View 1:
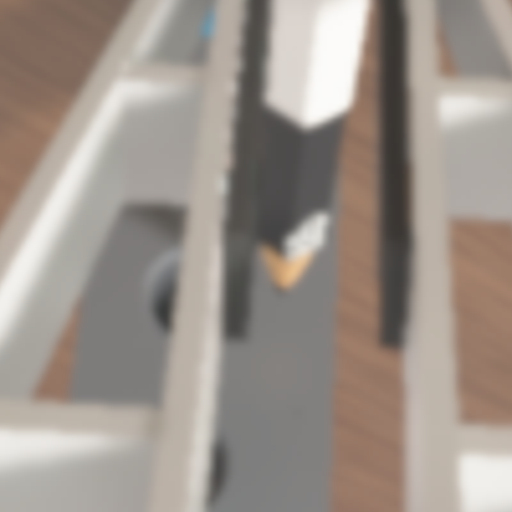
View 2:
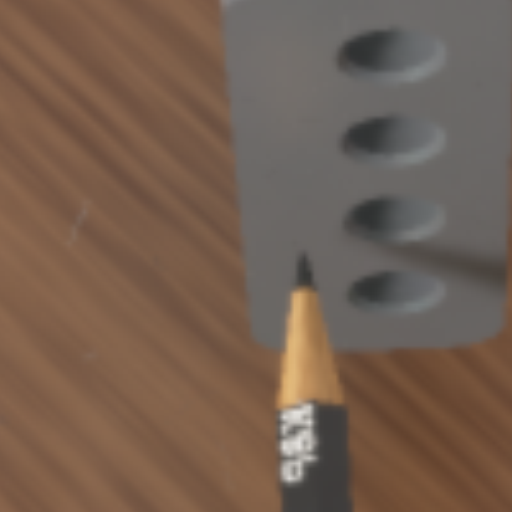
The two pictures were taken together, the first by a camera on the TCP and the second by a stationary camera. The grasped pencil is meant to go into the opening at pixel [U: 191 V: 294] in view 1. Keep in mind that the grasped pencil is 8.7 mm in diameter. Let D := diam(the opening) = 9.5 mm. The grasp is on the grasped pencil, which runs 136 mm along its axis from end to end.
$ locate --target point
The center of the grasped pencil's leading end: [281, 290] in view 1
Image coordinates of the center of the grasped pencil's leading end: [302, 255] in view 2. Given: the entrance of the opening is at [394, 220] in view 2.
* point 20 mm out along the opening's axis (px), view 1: [195, 225]
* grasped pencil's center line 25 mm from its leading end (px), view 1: [292, 199]
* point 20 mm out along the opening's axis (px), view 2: [402, 386]
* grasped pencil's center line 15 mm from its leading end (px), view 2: [309, 380]
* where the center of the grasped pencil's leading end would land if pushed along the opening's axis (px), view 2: [301, 223]
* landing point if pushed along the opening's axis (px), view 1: [278, 302]

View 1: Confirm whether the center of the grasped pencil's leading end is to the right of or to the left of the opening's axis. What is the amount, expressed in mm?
10 mm right

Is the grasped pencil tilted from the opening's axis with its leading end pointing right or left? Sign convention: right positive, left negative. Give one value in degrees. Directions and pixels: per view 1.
1.0

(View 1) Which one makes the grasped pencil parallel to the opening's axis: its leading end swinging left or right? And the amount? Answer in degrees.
1.0 degrees left

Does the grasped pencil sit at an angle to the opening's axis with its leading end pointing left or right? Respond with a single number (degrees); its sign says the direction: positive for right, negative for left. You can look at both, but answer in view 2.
-1.0

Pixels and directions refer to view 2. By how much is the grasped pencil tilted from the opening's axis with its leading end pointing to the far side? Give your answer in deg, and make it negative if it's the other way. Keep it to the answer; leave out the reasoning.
0.0
